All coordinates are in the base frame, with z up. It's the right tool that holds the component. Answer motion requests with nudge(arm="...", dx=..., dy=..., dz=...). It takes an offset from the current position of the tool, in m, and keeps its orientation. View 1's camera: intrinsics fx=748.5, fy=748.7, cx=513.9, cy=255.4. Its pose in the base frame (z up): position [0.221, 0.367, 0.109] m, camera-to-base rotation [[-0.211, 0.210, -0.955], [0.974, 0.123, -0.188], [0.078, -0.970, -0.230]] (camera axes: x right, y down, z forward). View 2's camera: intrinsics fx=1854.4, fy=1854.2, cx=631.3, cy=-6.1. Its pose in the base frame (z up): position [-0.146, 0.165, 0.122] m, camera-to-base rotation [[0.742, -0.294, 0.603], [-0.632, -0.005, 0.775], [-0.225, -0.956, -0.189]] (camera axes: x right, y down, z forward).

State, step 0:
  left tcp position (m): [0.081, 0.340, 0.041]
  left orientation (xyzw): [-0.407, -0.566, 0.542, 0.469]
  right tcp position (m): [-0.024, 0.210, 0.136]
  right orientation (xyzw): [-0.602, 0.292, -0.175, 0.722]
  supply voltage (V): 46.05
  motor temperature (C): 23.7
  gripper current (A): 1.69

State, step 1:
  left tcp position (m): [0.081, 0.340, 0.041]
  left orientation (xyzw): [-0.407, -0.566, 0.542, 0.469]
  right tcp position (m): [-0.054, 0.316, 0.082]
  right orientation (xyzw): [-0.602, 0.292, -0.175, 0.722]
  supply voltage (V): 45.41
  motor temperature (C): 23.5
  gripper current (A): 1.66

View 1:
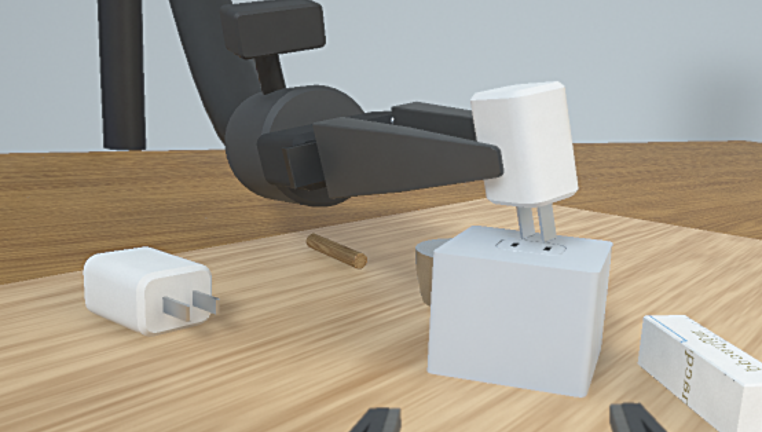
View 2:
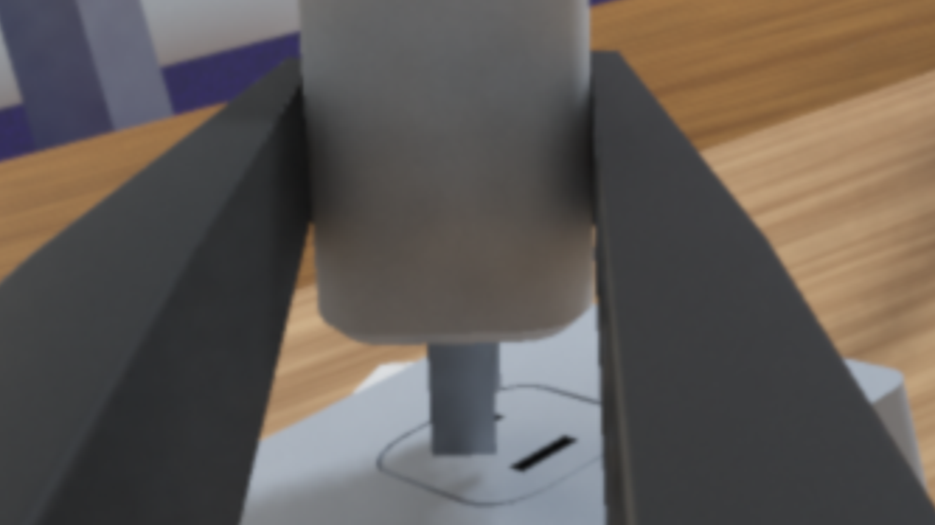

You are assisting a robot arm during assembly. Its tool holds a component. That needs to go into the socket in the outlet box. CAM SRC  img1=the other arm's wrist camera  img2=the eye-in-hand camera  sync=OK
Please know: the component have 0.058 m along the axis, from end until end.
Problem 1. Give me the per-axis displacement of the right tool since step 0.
[-0.030, 0.106, -0.054]
